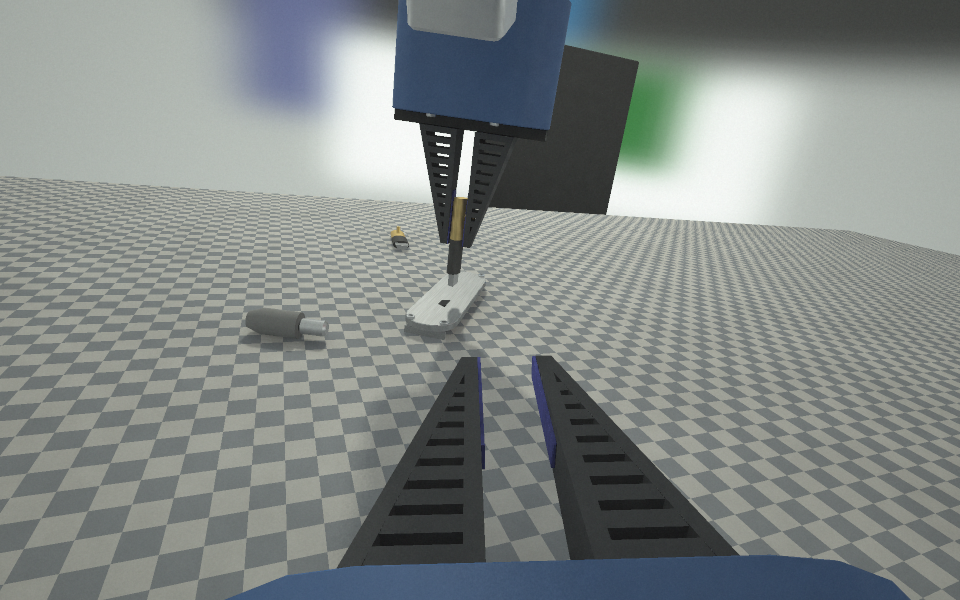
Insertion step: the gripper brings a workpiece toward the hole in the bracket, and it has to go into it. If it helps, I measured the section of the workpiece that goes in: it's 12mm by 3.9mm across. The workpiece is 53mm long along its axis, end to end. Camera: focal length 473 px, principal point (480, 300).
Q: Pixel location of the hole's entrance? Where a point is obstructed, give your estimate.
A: (443, 302)

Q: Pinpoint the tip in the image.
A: (452, 284)

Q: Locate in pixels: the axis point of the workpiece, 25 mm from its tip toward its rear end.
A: (456, 244)

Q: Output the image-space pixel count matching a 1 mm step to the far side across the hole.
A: 0.6

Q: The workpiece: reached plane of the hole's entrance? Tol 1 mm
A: No

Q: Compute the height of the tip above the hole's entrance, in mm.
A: 12.9

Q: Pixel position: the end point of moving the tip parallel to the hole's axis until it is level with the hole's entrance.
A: (450, 303)

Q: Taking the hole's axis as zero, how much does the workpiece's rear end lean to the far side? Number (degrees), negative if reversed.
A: 2.2

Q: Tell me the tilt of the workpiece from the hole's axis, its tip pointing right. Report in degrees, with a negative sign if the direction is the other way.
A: 0.5

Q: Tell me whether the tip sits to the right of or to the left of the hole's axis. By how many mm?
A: 4.0 mm right

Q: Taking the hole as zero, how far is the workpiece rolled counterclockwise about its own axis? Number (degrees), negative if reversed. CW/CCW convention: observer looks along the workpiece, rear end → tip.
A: 0.0
